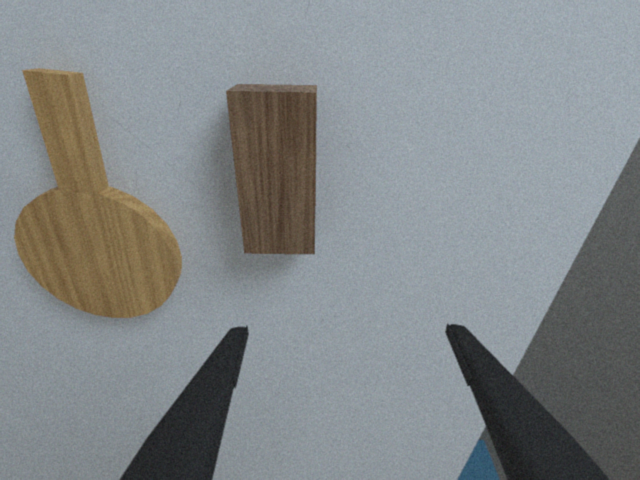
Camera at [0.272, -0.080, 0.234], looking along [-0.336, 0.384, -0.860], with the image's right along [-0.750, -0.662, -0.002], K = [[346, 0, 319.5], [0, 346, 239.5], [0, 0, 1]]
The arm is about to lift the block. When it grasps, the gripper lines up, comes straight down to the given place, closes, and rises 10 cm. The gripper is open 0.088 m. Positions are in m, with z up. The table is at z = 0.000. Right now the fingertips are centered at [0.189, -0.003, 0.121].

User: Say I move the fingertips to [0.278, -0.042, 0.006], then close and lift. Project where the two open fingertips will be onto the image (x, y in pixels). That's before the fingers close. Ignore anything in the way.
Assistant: [199, 84] and [345, 81]

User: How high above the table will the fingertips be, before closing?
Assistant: 0.006 m

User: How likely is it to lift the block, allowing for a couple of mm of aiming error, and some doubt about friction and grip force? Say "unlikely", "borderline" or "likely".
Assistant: borderline

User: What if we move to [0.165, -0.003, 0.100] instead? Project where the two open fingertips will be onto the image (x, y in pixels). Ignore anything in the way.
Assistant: [293, 322] and [462, 320]
